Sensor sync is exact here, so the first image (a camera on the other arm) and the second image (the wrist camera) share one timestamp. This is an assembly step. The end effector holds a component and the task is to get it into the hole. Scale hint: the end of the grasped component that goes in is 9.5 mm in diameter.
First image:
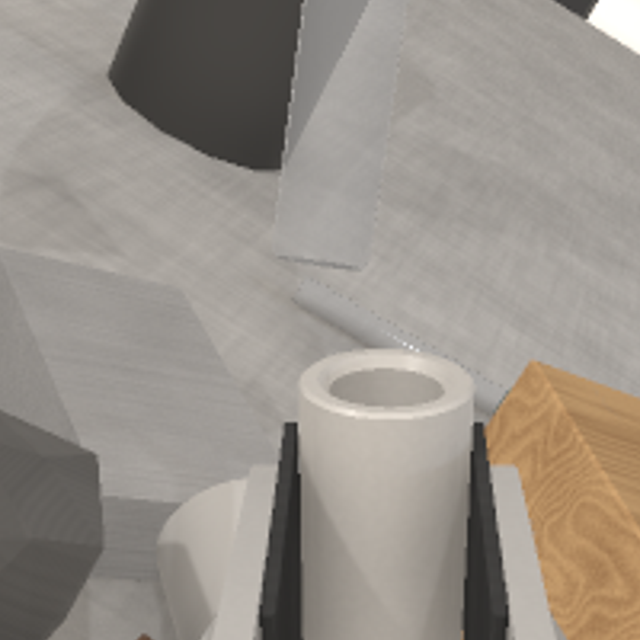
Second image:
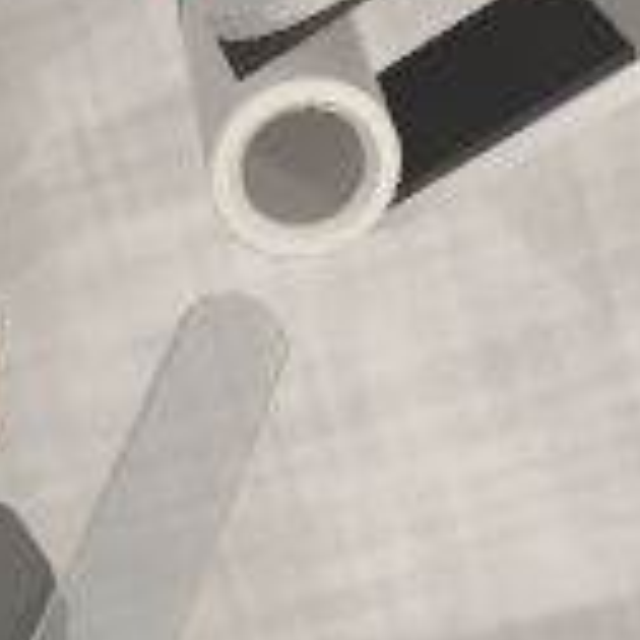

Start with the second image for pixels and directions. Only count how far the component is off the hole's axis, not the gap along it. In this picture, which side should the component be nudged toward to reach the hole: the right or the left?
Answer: It should be nudged toward the right.
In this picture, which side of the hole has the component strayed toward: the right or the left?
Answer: It has strayed toward the left.
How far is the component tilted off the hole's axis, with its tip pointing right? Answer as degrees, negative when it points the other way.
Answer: +15.9
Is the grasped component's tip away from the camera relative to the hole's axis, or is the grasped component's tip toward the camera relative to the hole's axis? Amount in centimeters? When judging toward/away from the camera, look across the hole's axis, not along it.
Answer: Away, 0.95 cm
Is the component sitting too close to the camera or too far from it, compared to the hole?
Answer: Too far
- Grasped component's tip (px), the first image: [319, 263]
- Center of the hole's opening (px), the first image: [386, 379]
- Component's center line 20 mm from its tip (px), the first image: [349, 47]
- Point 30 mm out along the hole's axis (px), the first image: [393, 33]
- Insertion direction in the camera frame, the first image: [-0.02, 0.89, 0.45]
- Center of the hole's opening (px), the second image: [304, 173]
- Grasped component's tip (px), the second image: [233, 338]
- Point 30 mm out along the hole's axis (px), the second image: [350, 346]
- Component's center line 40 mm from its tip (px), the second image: [119, 612]
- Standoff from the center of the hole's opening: 0.73 cm
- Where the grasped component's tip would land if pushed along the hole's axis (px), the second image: [226, 298]
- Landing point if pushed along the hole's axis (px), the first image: [320, 335]
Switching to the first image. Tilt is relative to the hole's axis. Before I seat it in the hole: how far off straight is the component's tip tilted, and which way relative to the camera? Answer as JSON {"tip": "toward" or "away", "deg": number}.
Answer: {"tip": "toward", "deg": 14.3}
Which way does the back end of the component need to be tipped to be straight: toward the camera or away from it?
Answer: The back end needs to be tipped toward the camera.
